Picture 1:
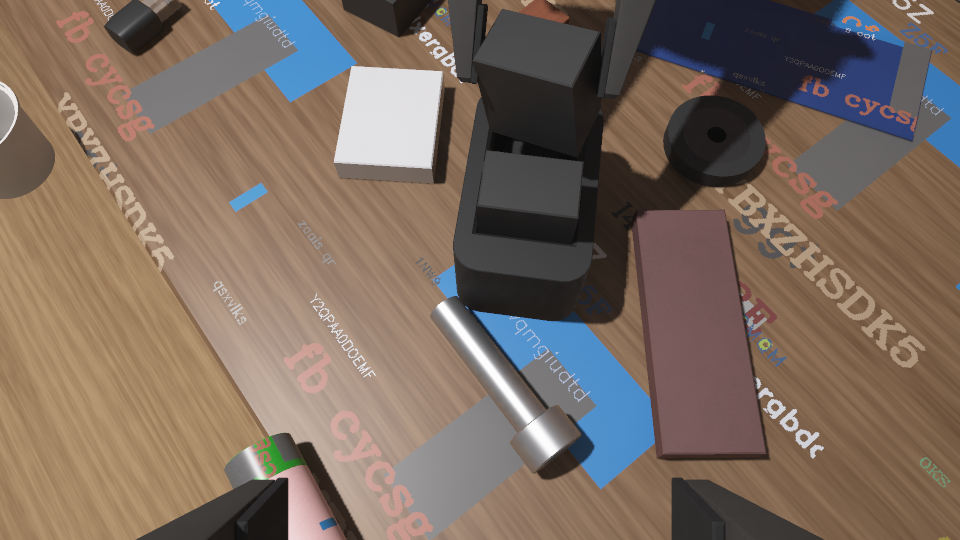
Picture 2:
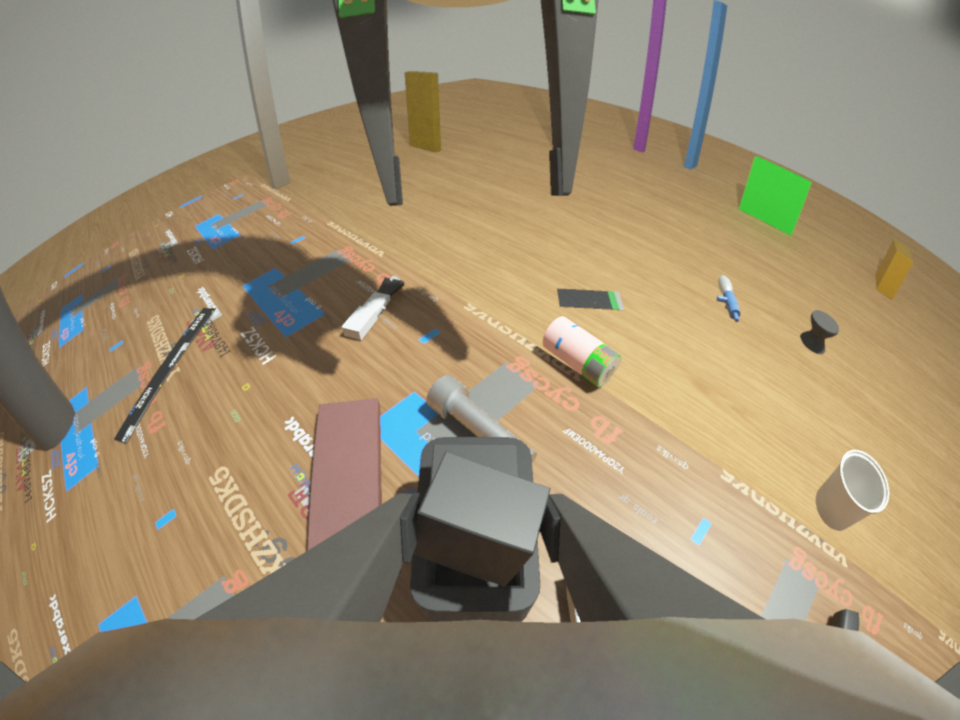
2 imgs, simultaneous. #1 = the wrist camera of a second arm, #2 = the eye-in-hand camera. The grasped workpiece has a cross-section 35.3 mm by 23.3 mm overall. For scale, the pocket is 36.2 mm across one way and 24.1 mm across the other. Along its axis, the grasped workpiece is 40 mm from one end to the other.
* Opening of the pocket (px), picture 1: [536, 138]
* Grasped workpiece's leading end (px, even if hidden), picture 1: [545, 120]
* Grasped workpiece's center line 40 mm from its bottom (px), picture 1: [535, 45]
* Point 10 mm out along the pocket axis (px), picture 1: [538, 123]
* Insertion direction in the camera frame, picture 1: [0.00, 0.39, 0.92]
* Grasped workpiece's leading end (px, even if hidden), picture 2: [468, 544]
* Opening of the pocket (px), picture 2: [475, 557]
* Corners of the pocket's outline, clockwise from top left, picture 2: [431, 529], [518, 530], [520, 584], [428, 584]
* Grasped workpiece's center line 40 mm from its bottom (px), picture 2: [487, 500]
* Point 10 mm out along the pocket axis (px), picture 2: [474, 549]
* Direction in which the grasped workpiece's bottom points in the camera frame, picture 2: [-0.16, 0.68, 0.71]
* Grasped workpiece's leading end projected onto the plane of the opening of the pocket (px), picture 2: [469, 555]
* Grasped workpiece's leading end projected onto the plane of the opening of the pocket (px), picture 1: [542, 140]
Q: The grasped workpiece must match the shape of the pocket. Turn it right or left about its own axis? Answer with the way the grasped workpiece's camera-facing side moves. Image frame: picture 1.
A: Right
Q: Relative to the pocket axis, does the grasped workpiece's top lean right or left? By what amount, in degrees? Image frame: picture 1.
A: Left, 9.4 deg
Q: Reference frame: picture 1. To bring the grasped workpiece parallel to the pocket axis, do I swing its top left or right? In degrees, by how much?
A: Right, 9.4 deg
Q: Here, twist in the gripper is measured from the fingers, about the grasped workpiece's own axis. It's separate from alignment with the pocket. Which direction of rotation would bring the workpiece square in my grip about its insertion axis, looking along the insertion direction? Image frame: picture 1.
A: Counterclockwise
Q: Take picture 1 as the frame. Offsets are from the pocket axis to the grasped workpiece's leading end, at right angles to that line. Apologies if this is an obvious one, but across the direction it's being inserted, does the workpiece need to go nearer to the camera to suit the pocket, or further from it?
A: further
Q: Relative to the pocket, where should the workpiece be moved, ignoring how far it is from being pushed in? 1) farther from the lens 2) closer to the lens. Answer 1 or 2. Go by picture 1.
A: 1
